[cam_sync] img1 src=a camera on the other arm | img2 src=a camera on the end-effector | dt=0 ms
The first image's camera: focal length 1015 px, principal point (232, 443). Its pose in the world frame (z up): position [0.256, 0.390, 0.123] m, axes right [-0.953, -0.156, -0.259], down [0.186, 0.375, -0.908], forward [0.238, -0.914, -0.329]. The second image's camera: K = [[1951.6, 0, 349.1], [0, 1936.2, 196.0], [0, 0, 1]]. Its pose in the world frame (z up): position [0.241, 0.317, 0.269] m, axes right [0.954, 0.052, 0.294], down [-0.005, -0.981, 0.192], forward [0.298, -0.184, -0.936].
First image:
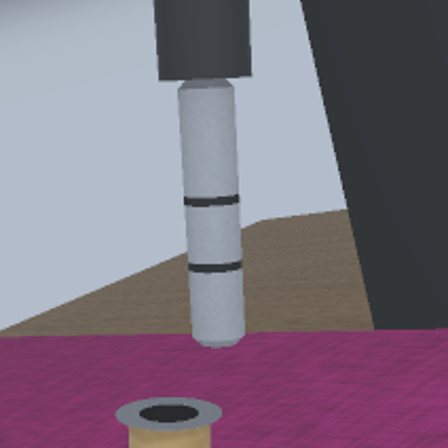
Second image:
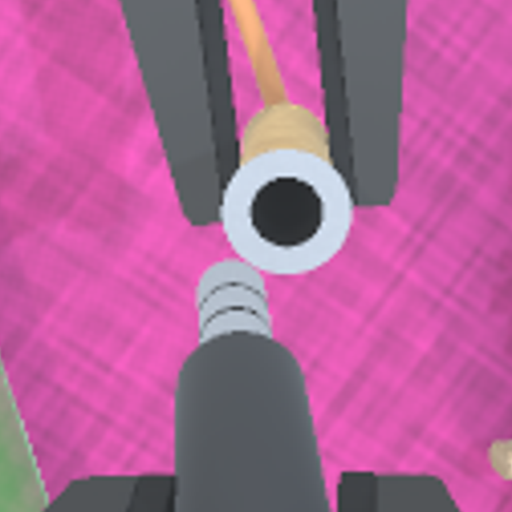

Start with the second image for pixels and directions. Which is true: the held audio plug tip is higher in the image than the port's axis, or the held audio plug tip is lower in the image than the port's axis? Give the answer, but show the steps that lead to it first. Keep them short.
Tip at (231, 289), port at (286, 212)
Gap along the axis ≈ 7.3 mm
Pushed straight in, it lands at (232, 269)
Its miss has a component of 56.5 px down in the image
Scale that way ≈ 9.83 px/mm
Offset = 56.5 / 9.83 = 5.7 mm
So: lower
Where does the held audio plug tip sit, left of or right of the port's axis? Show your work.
Tip at (231, 289), port at (286, 212)
Gap along the axis ≈ 7.3 mm
Pushed straight in, it lands at (232, 269)
Its miss has a component of 54.8 px left
Scale that way ≈ 10.25 px/mm
Offset = 54.8 / 10.25 = 5.3 mm
So: left
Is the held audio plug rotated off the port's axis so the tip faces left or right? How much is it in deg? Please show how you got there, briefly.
Tip at (231, 289)
50 mm back along its center line: (249, 486)
If it were straight, that would be at (215, 486)
The difference has a component of 34.2 px right
At about 14.42 px/mm, that's 34.2 / 14.42 = 2.4 mm
Its tail end leans asin(2.4 / 50) = 3° that way, so its tip points left
So: left, 3°
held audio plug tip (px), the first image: (219, 342)
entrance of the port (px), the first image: (169, 413)
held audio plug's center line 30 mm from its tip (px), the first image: (205, 79)
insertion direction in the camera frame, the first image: [0.00, 0.94, 0.34]
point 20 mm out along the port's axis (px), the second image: (288, 265)
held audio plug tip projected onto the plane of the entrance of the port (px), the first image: (219, 400)
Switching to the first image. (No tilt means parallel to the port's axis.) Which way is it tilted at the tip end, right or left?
right
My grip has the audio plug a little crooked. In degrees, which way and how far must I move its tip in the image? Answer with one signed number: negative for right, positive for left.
3°
